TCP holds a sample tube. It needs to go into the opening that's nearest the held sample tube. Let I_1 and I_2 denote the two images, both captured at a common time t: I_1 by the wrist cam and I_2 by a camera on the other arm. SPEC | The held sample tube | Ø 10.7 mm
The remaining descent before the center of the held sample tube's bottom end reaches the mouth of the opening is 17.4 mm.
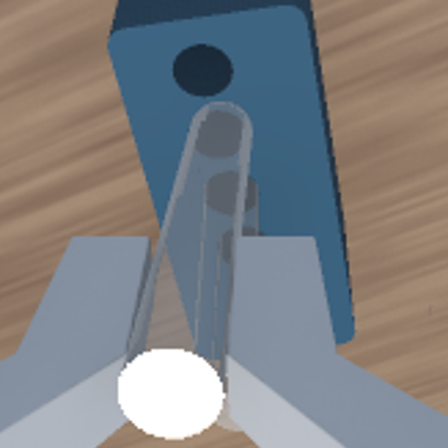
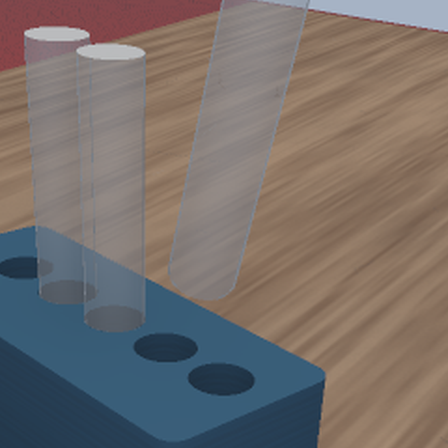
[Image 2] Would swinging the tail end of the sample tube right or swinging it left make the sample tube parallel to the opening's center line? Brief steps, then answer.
Leading end at (200, 281)
30 mm back along its center line: (244, 94)
If it were straight, that would be at (208, 74)
The difference has a component of 36.2 px right
At about 7.39 px/mm, that's 36.2 / 7.39 = 4.9 mm
Its tail end leans asin(4.9 / 30) = 9° that way, so its leading end points left
So: left

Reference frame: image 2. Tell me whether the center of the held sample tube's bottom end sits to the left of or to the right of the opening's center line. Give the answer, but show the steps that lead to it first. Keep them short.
Leading end at (200, 281), opening at (221, 378)
Gap along the axis ≈ 17.4 mm
Pushed straight in, it lands at (196, 381)
Its miss has a component of 24.4 px left
Scale that way ≈ 6.06 px/mm
Offset = 24.4 / 6.06 = 4.0 mm
So: left

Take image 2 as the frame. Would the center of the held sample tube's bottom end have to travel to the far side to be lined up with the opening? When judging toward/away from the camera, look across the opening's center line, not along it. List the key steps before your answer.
Image 2: leading end at (200, 281), opening at (221, 378)
Image 1: leading end at (221, 129), opening at (202, 71)
Let g be the gap along the axis, d the offset away from image 2's camera, and s the offset to the right in image 2
s ≈ -4.0 mm
In image 2 it looks 14.8 mm out along the axis: 0.88 g + 0.47 d + 0.01 s = 14.8
In image 1 it looks 9.6 mm out along the axis: 0.51 g + 0.76 d - 0.4 s = 9.6
Solving: g = 17.5 mm, d = -1.2 mm
So: yes

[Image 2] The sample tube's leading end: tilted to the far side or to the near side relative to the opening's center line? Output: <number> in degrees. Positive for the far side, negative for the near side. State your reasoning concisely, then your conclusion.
If it were straight, the sample tube would be seen about 67° from end-on
It's seen about 56° from end-on
Its tail end leans 67 - 56 = 11° to the near side, so its leading end points to the far side
So: 11
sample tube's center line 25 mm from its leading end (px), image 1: (211, 184)
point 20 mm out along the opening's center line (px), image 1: (197, 131)
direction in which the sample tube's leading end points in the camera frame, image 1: [0.00, -0.40, 0.92]
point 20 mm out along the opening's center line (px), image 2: (227, 263)
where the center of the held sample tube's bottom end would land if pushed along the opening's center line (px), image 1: (224, 77)

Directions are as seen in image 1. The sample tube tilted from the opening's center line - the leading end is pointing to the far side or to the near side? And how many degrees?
far side, 14°

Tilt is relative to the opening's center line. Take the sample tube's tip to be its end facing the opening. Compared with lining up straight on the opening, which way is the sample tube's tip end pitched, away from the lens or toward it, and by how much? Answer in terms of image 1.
Away from the lens, 14°
